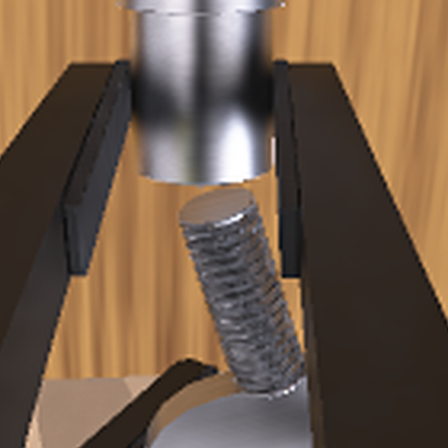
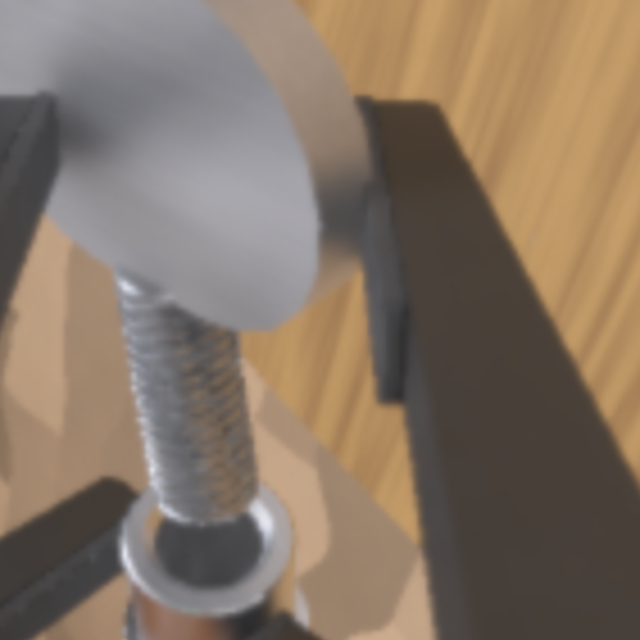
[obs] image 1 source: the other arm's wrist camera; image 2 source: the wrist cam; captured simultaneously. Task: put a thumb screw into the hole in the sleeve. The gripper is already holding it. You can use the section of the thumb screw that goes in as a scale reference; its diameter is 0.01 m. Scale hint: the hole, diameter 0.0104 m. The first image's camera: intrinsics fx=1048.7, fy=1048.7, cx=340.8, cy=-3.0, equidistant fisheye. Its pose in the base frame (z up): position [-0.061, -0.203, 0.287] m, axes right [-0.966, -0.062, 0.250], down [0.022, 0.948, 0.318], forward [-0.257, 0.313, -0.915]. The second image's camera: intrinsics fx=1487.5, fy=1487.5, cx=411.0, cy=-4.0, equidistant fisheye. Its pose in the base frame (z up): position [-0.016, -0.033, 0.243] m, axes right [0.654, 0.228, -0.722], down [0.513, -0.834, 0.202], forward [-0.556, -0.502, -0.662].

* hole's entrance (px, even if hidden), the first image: (203,167)
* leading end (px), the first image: (215,204)
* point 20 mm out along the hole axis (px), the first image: (208,324)
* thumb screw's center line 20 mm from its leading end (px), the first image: (258,340)
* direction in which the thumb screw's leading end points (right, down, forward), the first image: [-0.23, -0.94, -0.26]
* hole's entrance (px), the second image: (208,536)
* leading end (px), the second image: (207,491)
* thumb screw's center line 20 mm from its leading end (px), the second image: (179,319)
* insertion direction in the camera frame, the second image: [-0.06, 0.77, 0.64]
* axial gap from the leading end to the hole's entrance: 5.0 mm
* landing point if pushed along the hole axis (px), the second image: (209,518)
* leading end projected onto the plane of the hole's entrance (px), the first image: (214,164)

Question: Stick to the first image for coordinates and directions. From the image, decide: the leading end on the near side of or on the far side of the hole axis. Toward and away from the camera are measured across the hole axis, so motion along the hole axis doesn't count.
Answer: far side

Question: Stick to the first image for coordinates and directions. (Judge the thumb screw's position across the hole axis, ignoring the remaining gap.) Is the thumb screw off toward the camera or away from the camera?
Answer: away from the camera

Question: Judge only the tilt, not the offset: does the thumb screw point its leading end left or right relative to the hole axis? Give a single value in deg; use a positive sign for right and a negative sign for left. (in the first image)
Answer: -14

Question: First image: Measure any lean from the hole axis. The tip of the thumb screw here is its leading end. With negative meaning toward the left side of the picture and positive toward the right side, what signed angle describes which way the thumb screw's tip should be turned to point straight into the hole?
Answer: +14°

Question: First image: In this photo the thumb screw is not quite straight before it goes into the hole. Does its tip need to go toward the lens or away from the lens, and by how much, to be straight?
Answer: Away from the lens, 8°

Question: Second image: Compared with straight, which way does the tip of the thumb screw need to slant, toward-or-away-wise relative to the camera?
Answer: Away from the camera

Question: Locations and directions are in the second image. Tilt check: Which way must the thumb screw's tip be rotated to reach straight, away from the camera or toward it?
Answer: The tip must be rotated 16° away from the camera.
